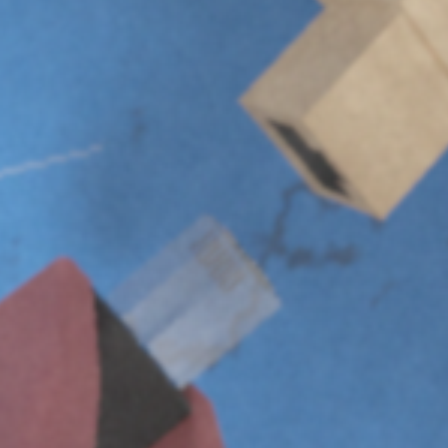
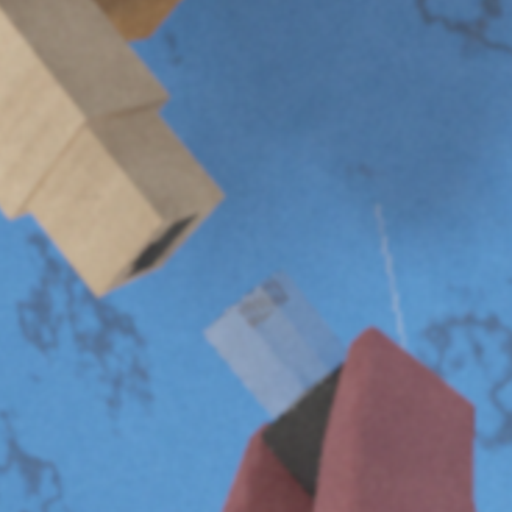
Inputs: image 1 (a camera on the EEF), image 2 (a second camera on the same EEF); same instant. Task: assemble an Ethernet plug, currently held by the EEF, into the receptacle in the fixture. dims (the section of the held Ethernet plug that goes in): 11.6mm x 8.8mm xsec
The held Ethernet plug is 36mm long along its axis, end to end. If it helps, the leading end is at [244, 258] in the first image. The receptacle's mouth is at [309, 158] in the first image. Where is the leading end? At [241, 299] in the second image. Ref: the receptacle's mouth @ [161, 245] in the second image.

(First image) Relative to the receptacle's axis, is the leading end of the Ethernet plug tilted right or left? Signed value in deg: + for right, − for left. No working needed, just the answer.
6
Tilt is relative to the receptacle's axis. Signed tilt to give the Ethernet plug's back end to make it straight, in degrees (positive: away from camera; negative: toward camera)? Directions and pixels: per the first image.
-3°
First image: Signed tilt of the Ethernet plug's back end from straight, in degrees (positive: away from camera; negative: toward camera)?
+3°
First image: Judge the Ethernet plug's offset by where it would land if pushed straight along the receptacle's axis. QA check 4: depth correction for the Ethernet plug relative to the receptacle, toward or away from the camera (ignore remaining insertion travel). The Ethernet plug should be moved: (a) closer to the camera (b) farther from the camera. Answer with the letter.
a
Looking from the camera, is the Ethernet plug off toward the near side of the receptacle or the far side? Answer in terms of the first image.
Far side
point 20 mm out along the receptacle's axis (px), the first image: [185, 289]
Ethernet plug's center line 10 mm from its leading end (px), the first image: [175, 315]
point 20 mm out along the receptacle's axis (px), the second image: [256, 361]
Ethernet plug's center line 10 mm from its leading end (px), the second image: [289, 358]
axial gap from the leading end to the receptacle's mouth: 12.6 mm
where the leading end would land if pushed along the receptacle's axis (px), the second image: [182, 226]
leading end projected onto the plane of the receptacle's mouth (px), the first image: [320, 177]
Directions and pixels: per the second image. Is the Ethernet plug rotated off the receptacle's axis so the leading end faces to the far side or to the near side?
near side
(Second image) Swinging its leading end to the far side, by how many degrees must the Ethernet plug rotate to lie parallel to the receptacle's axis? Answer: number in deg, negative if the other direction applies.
7
